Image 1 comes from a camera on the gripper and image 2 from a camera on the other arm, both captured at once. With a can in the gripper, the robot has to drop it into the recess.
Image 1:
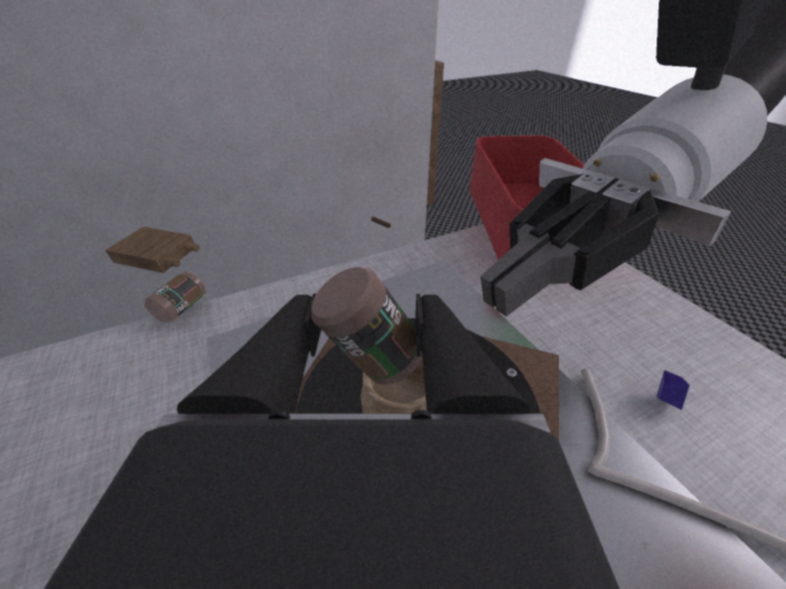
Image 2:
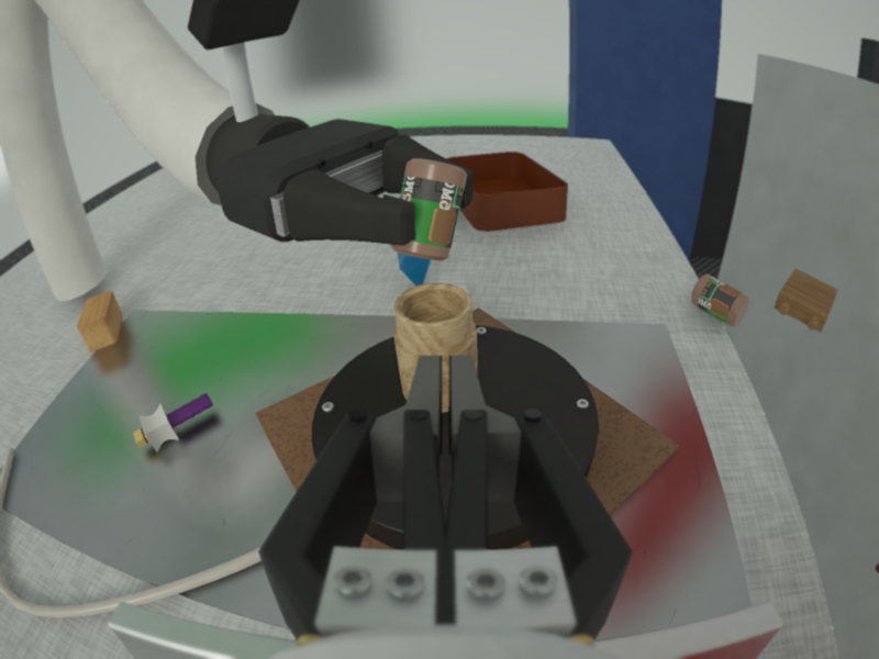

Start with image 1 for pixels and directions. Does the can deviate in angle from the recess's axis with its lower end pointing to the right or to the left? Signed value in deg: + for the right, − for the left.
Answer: 28
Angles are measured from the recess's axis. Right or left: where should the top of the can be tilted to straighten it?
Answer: right
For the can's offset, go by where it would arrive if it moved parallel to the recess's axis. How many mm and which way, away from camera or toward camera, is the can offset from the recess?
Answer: 8 mm toward the camera.
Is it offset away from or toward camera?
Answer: Toward
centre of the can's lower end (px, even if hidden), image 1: x=396, y=357
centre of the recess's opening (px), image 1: x=400, y=373
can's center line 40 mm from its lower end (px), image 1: x=344, y=296
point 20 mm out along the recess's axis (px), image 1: x=401, y=347
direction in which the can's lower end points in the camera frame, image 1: [0.47, 0.66, 0.59]
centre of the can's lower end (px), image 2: x=418, y=255
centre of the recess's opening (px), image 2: x=432, y=302
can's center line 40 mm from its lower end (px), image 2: x=436, y=170
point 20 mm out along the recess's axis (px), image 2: x=429, y=265
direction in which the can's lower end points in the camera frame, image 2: [-0.21, 0.95, 0.22]
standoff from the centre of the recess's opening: 22 mm
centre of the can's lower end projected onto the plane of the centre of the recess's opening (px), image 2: x=422, y=295
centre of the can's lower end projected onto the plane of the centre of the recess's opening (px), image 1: x=396, y=387
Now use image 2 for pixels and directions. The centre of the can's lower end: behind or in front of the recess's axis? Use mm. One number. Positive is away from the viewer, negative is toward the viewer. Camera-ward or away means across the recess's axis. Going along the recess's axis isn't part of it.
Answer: 7
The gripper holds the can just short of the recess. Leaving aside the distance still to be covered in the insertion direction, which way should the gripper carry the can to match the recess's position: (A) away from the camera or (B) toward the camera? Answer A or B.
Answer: B
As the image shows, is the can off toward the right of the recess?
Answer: No
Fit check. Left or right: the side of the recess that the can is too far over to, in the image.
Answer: Left
